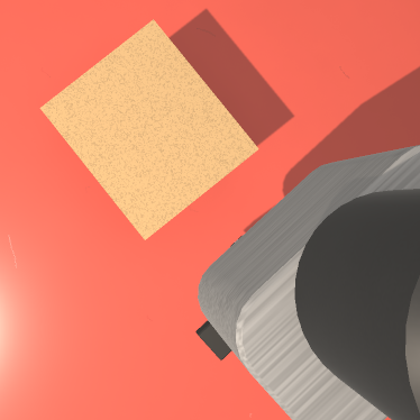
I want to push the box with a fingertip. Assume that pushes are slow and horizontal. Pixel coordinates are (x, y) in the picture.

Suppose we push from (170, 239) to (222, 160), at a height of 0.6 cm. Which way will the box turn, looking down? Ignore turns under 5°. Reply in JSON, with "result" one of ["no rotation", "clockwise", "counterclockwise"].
{"result": "counterclockwise"}
